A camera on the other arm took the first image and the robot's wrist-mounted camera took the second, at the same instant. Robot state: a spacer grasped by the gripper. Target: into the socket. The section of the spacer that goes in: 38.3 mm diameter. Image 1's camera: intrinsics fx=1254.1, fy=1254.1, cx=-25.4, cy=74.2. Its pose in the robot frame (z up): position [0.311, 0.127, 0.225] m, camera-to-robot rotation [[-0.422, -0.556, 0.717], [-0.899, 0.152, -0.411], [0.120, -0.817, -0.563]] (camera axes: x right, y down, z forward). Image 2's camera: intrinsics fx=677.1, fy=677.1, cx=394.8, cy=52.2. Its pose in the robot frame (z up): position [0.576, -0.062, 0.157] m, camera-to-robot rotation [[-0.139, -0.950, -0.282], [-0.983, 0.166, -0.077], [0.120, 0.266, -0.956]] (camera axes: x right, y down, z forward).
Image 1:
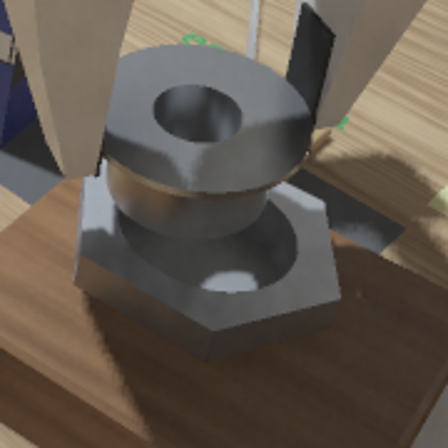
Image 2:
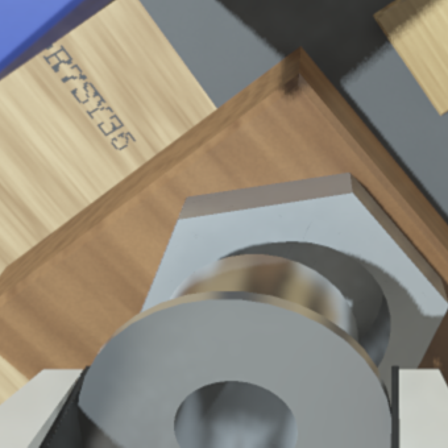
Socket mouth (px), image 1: (207, 227)
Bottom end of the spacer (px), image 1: (186, 181)
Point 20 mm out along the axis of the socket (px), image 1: (227, 161)
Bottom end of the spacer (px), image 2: (260, 338)
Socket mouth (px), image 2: (288, 332)
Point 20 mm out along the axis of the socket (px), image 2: (285, 404)
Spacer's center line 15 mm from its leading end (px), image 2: (244, 399)
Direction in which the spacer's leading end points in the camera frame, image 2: [0.00, -0.31, 0.95]
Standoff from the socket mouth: 9.5 mm
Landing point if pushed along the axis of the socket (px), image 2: (263, 308)
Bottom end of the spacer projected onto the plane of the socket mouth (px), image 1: (177, 211)
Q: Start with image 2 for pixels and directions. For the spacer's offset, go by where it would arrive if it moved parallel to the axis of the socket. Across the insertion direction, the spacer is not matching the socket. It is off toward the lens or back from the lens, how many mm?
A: Toward the lens, 5.9 mm.
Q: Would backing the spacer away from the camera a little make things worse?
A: No
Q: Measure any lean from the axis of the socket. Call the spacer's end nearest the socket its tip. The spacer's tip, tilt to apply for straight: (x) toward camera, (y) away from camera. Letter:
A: y
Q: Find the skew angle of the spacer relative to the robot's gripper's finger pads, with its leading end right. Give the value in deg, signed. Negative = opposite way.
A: 0.0
